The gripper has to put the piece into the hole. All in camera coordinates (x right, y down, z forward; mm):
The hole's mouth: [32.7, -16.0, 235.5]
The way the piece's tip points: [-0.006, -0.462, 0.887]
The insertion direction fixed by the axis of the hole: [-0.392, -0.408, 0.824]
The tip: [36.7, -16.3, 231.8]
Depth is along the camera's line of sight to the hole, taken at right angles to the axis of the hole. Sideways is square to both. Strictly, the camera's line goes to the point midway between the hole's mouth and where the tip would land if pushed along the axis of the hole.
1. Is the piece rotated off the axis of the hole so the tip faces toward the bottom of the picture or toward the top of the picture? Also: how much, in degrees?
15° up
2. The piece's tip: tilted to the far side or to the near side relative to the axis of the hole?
far side
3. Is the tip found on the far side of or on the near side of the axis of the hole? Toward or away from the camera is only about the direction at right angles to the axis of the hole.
far side
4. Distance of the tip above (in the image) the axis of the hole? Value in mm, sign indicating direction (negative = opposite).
3.1
